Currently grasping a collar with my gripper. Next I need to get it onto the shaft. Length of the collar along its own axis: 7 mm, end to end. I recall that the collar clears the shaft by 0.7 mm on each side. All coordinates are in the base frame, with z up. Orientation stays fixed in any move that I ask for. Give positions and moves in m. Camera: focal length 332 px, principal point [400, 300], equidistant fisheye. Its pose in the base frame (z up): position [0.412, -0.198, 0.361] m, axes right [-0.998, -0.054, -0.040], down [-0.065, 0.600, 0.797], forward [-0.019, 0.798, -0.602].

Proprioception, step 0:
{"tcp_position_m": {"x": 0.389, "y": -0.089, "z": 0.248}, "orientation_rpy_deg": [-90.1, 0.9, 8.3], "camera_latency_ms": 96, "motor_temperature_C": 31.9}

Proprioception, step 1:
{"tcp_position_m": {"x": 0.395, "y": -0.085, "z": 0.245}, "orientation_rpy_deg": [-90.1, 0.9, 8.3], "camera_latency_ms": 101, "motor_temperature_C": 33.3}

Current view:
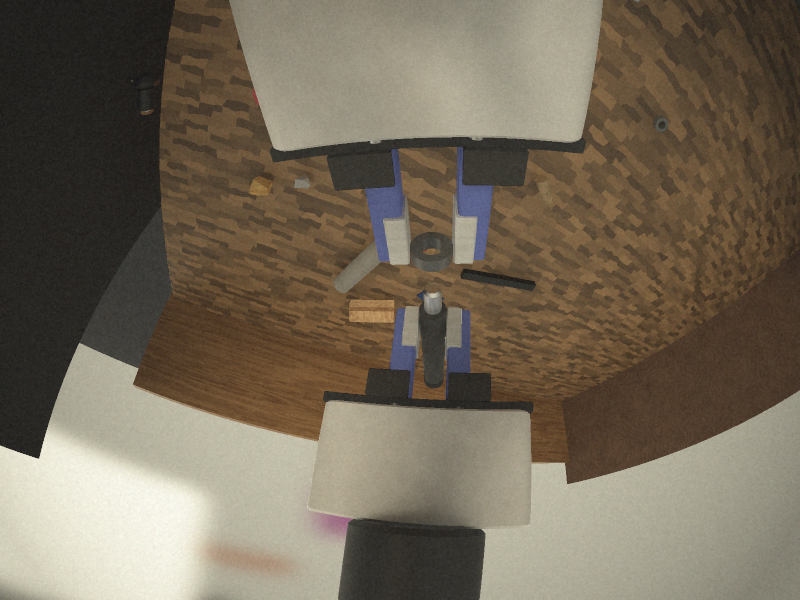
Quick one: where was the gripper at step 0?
{"x": 0.389, "y": -0.089, "z": 0.248}
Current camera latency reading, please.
101 ms
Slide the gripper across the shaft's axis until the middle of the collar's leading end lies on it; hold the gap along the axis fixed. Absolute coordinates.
{"x": 0.395, "y": -0.085, "z": 0.245}
